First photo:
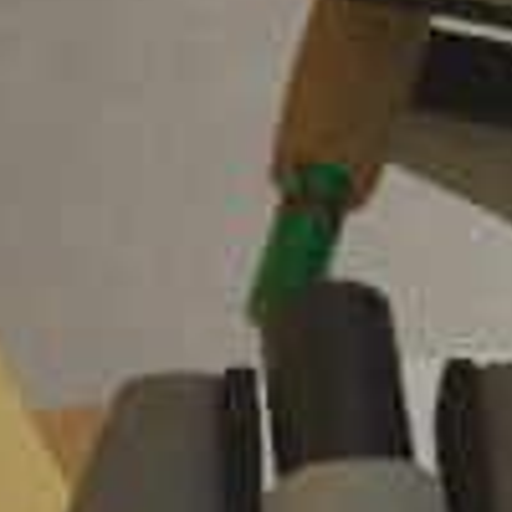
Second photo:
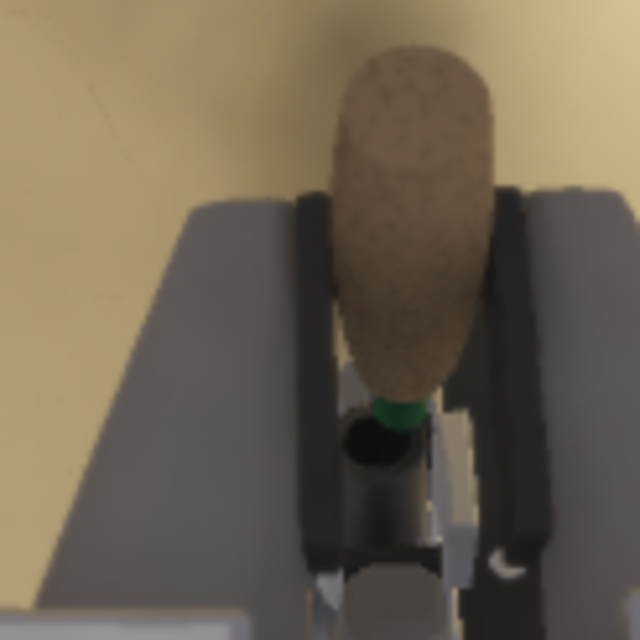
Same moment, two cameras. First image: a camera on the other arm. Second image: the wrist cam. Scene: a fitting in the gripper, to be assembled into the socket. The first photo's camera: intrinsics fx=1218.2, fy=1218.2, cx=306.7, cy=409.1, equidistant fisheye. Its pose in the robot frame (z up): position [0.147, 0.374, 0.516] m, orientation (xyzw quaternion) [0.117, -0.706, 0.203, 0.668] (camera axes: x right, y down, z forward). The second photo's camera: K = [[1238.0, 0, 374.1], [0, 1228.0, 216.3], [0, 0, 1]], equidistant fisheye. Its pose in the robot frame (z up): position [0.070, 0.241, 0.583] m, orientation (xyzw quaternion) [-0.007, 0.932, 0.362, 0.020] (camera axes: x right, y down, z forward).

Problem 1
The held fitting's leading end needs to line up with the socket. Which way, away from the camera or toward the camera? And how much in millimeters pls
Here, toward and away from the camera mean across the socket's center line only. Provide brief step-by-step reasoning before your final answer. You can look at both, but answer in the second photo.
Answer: The second photo: tip at (400, 405), socket at (376, 440)
The first photo: tip at (278, 321), socket at (324, 312)
Let g be the gap along the axis, d the offset away from the second photo's camera, and s the offset to the right in the second photo
s ≈ 2.2 mm
In the second photo it looks 3.2 mm out along the axis: 0.61 g + 0.79 d - 0.01 s = 3.2
In the first photo it looks -0.2 mm out along the axis: 0.86 g + 0.01 d - 0.51 s = -0.2
Solving: g = 1.0 mm, d = 3.3 mm
Answer: 3.3 mm toward
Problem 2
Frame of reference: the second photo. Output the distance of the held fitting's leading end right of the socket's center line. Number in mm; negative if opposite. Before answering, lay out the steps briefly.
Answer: Tip at (400, 405), socket at (376, 440)
Gap along the axis ≈ 1.0 mm
Pushed straight in, it lands at (400, 411)
Its miss has a component of 23.9 px right
Scale that way ≈ 11.0 px/mm
Offset = 23.9 / 11.0 = 2.2 mm
Answer: +2.2
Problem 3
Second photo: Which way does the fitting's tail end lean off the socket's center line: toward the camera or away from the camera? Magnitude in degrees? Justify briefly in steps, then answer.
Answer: If it were straight, the fitting would be seen about 39° from end-on
It's seen about 19° from end-on
Its tail end leans 39 - 19 = 20° toward the camera, so its tip points away from the camera
Answer: 20° toward
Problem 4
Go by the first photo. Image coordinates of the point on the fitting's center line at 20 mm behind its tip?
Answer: (341, 115)
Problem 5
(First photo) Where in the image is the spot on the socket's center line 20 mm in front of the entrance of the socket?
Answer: (294, 99)
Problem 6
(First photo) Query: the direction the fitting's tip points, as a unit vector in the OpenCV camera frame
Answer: [-0.24, 0.87, -0.42]
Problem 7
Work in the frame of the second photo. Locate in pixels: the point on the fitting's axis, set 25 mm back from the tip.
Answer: (406, 296)
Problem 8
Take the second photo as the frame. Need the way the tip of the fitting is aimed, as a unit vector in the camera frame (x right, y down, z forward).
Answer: [0.00, 0.46, 0.89]
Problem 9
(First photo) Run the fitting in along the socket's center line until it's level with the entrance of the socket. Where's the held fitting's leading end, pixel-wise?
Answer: (279, 333)
